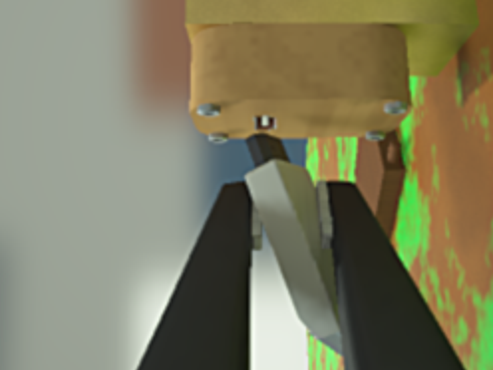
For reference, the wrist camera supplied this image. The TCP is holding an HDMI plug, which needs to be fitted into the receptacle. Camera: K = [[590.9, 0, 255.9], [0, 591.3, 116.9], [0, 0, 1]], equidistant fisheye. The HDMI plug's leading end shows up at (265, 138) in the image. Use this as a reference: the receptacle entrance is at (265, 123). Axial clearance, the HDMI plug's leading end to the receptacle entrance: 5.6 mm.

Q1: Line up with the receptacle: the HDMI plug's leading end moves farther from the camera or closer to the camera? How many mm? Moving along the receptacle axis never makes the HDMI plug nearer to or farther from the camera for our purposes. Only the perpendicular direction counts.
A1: 6.5 mm farther
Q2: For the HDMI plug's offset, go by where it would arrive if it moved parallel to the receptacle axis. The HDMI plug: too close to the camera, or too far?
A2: Too close
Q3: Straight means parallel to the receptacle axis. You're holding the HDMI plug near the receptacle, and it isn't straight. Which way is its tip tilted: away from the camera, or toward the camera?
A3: away
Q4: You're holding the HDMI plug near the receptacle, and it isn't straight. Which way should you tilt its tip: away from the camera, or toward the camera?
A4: toward
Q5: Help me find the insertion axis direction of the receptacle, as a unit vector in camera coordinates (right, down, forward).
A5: [-0.01, -0.97, 0.26]
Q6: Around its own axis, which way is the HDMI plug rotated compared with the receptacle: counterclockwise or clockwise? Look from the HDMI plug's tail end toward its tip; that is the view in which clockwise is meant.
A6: Counterclockwise
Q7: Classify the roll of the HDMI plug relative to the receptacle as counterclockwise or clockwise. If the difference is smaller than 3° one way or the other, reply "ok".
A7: Counterclockwise
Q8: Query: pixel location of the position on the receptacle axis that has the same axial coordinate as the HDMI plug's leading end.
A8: (265, 144)
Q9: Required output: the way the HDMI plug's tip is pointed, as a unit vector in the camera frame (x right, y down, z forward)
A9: [-0.34, -0.87, 0.36]
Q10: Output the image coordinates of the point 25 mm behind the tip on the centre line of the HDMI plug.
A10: (300, 231)
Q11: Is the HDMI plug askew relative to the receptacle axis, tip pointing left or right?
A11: Left
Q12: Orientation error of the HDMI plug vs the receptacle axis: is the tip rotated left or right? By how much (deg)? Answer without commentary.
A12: 19° left
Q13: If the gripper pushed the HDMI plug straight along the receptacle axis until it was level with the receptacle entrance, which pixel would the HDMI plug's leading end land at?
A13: (264, 117)
